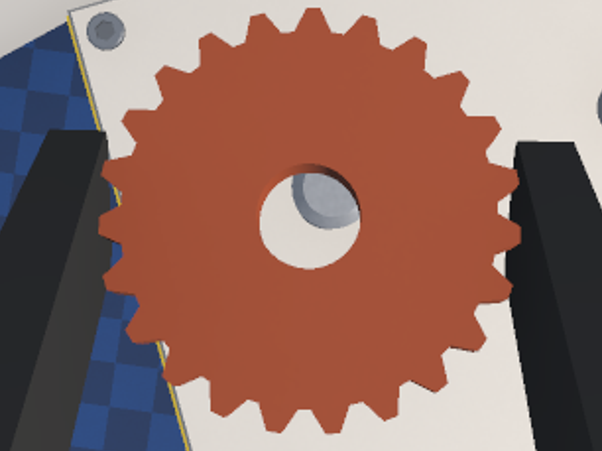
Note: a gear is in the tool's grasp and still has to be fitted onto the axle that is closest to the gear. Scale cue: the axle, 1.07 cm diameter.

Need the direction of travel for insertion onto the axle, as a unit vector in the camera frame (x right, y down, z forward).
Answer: [0.00, 0.11, 0.99]
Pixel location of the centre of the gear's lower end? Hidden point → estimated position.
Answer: [309, 222]
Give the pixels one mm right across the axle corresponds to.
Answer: 7.7
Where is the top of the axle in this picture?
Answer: [332, 187]
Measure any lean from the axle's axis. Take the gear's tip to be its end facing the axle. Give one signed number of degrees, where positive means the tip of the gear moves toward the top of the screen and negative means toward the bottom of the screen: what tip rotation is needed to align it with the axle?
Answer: 5
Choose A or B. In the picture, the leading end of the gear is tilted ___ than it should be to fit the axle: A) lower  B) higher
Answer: A
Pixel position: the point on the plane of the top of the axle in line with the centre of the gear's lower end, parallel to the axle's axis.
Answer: [309, 223]
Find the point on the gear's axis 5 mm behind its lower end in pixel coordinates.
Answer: [308, 218]
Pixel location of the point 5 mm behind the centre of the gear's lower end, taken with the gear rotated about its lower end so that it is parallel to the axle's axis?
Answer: [309, 222]
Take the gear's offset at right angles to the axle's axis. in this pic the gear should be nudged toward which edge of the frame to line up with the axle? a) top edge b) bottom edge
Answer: a
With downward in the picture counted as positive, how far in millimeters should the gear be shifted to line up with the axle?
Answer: -4.7 mm
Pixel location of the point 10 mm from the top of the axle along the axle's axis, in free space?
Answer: [333, 184]
